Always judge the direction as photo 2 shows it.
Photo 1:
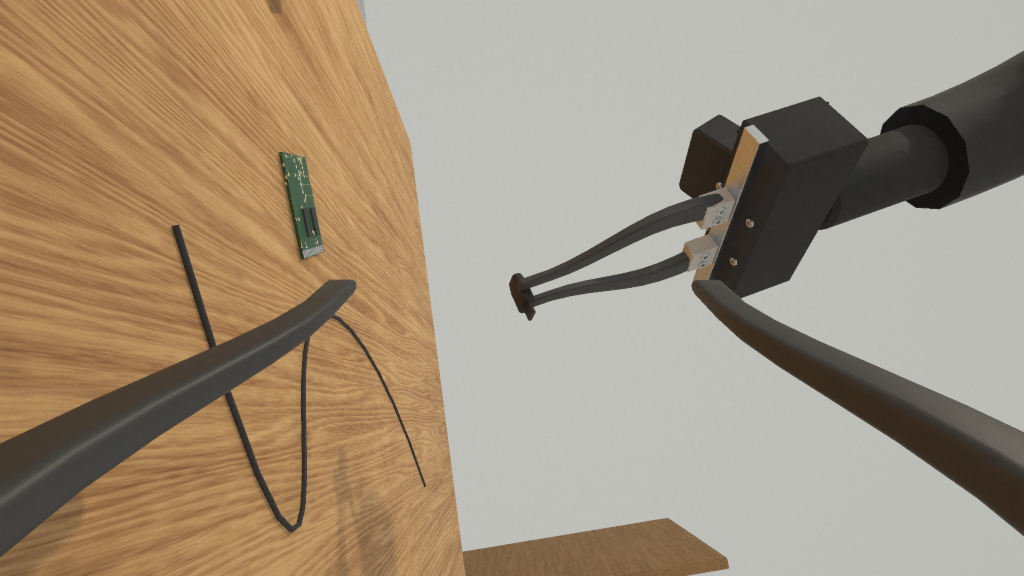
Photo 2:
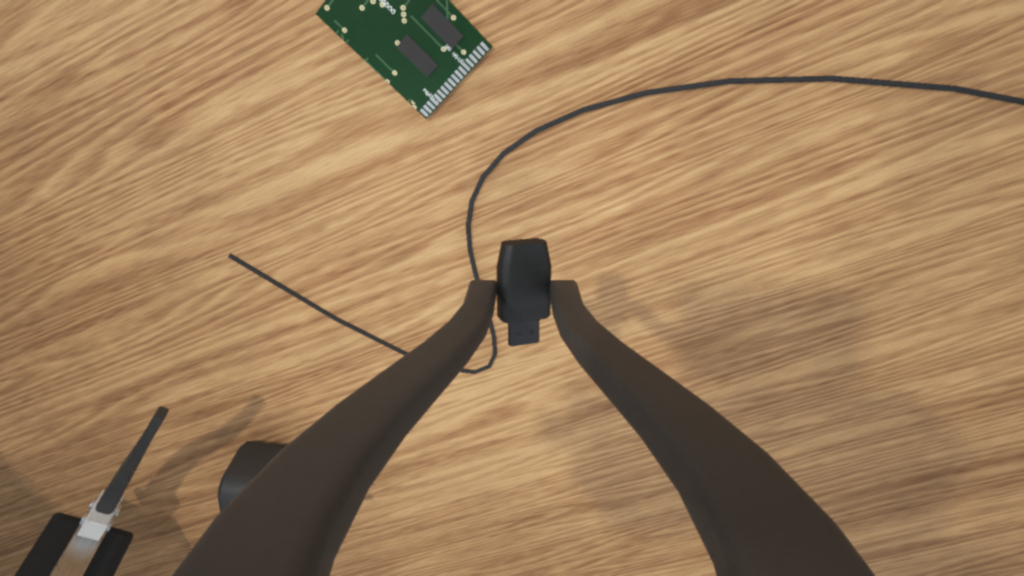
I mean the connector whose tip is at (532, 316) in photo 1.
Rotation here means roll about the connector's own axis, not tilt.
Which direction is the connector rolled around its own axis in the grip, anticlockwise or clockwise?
anticlockwise
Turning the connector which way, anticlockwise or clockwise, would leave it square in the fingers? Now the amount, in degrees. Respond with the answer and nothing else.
clockwise, 21 degrees
